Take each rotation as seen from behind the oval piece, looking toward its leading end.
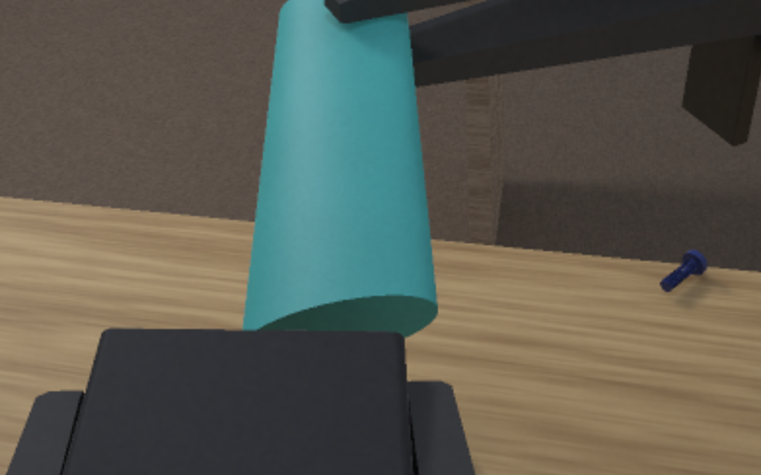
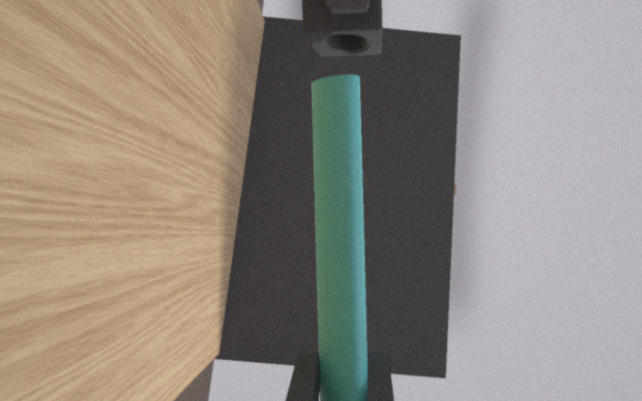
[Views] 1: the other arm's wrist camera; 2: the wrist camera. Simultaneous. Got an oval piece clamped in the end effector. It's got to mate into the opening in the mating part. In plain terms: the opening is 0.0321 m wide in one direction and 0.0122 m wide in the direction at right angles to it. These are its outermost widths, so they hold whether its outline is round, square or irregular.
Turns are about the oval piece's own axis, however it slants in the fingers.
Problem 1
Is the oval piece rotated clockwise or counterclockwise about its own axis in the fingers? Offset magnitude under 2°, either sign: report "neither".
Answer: Clockwise
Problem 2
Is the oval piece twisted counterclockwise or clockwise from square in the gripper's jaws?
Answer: Clockwise
